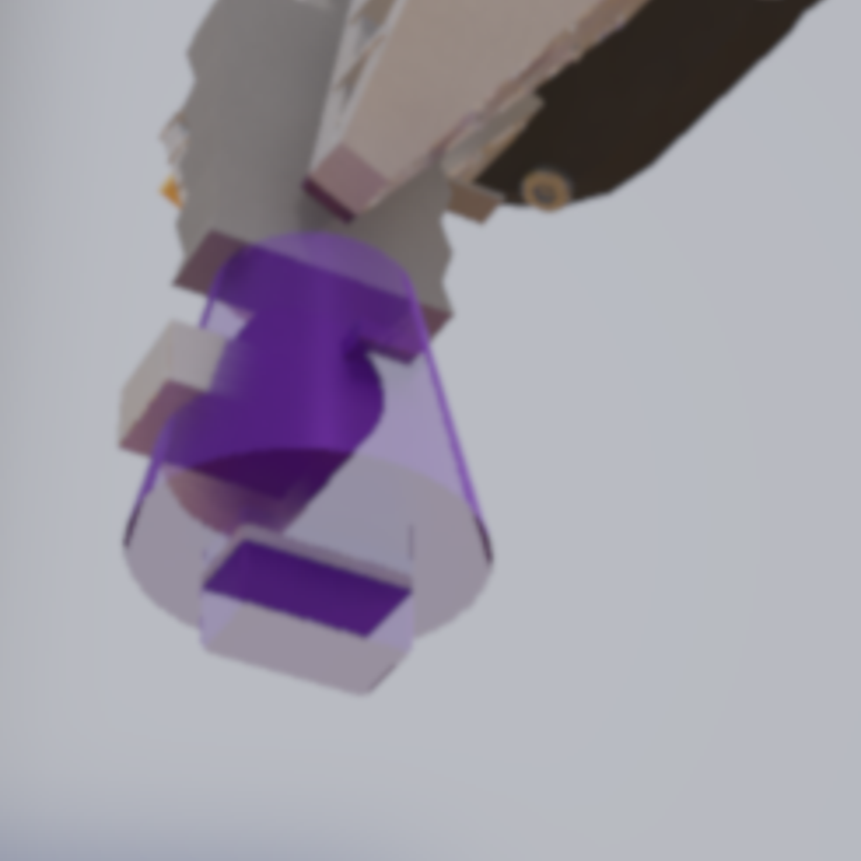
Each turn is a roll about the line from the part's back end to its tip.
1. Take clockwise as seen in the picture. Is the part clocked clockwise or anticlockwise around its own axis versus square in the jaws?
anticlockwise

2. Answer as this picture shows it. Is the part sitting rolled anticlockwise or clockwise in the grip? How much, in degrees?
anticlockwise, 4.6°
